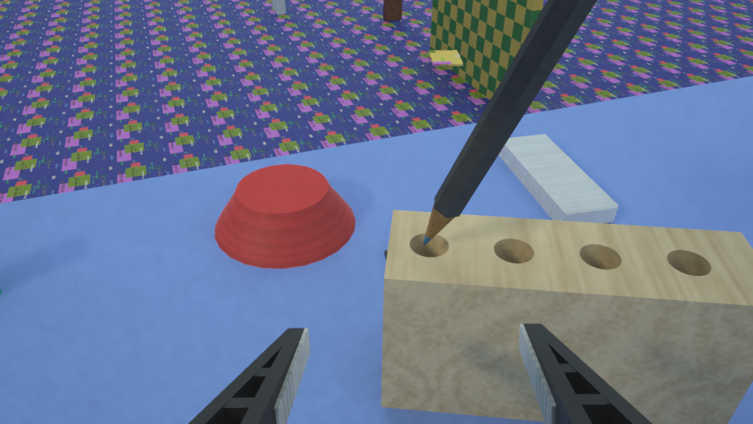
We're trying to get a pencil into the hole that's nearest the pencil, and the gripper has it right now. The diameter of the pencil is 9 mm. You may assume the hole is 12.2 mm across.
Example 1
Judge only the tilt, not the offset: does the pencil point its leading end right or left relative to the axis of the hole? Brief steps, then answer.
Leading end at [424, 243]
50 mm back along its center line: [500, 118]
If it were straight, that would be at [435, 88]
The difference has a component of 66.0 px right
At about 4.04 px/mm, that's 66.0 / 4.04 = 16.3 mm
Its upper end leans asin(16.3 / 50) = 19° that way, so its leading end points left
Answer: left
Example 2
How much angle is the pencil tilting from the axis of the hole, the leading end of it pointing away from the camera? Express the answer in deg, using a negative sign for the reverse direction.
10
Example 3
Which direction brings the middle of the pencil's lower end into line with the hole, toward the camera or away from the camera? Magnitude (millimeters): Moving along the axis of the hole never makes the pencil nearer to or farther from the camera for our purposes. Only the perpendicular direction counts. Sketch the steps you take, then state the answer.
Leading end at [424, 243], hole at [429, 244]
Gap along the axis ≈ 1.9 mm
Pushed straight in, it lands at [424, 248]
Its miss has a component of 4.2 px toward the camera
Scale that way ≈ 2.01 px/mm
Offset = 4.2 / 2.01 = 2.1 mm
Answer: away, 2.1 mm
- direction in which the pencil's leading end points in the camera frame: [-0.31, 0.65, 0.69]
